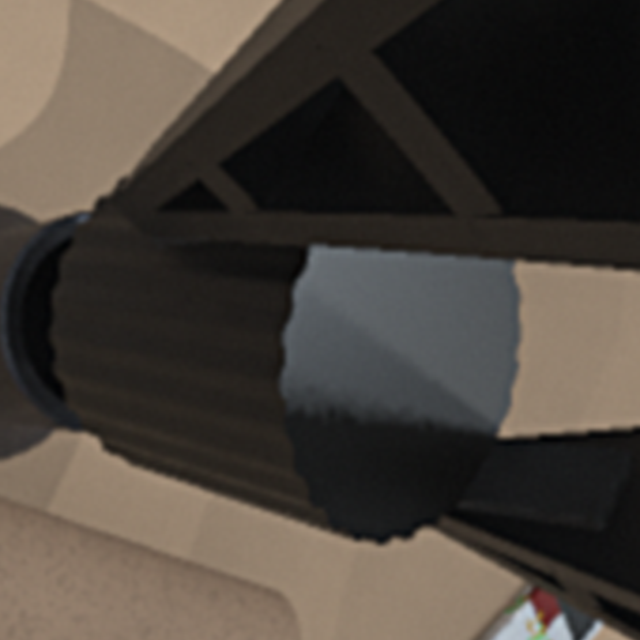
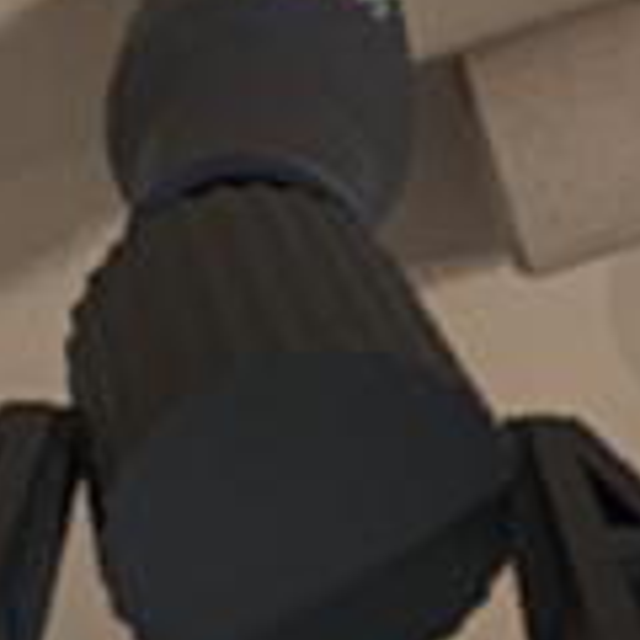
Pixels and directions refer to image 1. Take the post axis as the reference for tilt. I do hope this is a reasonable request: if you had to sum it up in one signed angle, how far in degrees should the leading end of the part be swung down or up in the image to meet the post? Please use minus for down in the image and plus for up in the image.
-9°
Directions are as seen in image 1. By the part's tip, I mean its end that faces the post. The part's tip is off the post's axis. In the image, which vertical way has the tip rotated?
Up
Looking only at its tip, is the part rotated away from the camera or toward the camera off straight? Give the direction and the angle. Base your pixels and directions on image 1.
Toward the camera, 9°
